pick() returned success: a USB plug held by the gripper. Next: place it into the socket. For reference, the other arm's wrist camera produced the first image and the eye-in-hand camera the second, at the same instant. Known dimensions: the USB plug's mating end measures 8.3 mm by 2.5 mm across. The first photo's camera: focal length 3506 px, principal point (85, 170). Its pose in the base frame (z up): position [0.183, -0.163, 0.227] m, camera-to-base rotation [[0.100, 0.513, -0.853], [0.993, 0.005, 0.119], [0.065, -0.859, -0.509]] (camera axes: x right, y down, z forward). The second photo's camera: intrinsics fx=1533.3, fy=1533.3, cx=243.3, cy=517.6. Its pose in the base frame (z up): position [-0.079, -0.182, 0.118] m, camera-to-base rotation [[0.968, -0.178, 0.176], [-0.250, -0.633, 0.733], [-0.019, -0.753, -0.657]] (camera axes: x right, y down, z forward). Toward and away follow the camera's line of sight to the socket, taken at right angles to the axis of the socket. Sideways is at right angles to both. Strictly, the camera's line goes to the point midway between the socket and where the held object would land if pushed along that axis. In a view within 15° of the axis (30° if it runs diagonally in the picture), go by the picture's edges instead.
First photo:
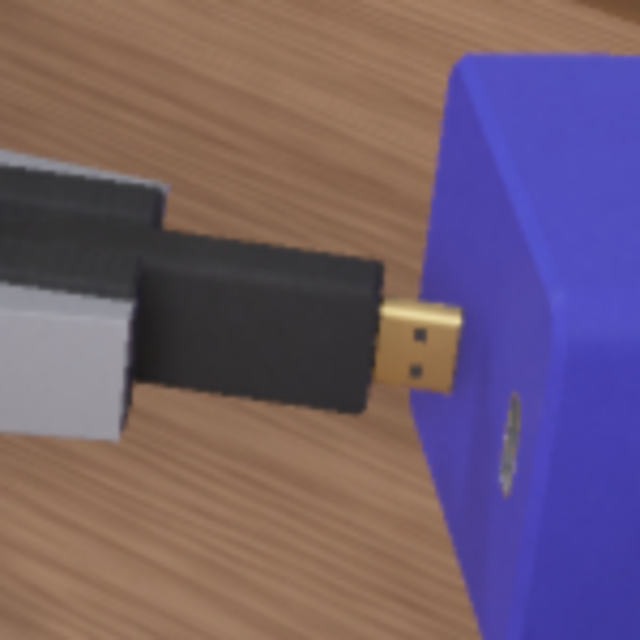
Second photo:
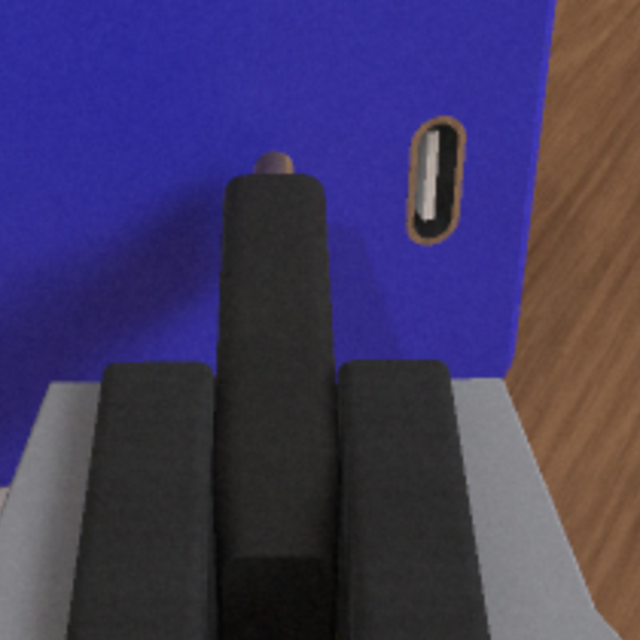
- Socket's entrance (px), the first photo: (511, 444)
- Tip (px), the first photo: (458, 351)
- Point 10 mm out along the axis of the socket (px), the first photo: (389, 445)
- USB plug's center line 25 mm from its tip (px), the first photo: (163, 308)
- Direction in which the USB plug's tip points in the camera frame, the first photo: [0.98, 0.14, -0.11]
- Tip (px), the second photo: (274, 207)
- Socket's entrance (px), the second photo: (435, 182)
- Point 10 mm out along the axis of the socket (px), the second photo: (489, 257)
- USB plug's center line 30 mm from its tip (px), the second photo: (276, 510)
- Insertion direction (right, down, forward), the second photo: [-0.25, -0.63, 0.73]
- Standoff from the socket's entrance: 2.1 mm
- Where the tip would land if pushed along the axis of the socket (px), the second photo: (265, 192)
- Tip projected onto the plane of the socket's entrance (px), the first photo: (483, 351)

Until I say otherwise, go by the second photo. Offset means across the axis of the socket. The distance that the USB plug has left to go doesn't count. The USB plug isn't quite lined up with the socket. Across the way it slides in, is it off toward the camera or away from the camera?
toward

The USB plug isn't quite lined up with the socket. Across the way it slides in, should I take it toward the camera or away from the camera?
away

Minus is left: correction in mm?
9.8 mm

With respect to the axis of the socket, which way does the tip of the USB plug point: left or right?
Right

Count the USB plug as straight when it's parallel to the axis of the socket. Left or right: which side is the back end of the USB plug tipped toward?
Left

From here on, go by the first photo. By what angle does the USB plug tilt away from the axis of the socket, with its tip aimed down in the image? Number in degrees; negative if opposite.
9
